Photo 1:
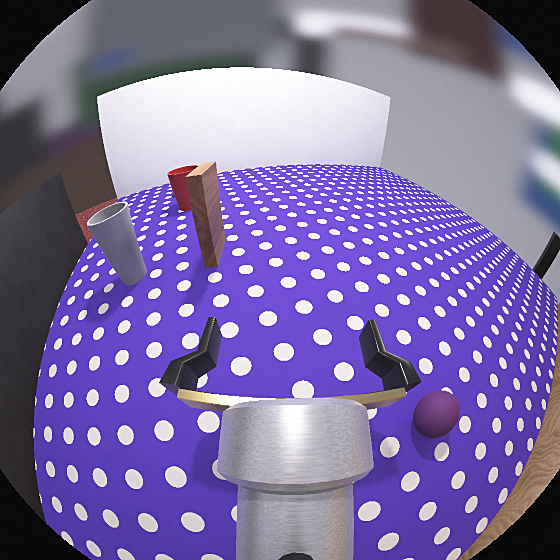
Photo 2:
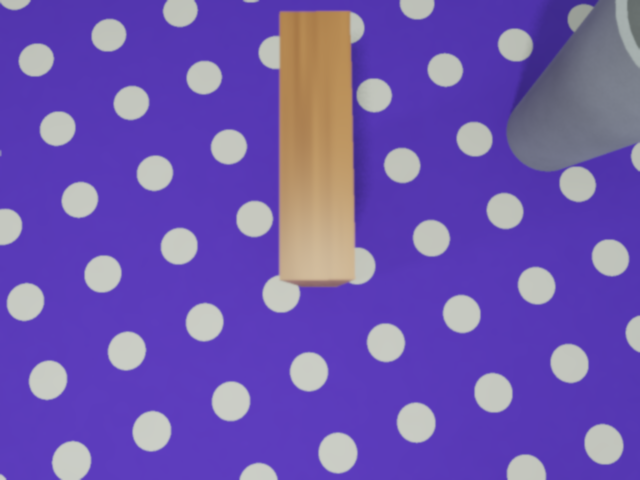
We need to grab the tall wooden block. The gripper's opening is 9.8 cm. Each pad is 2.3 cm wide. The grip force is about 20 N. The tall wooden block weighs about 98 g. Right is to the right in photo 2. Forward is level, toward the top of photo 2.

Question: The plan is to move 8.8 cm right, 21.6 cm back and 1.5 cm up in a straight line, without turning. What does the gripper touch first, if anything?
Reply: The tall wooden block
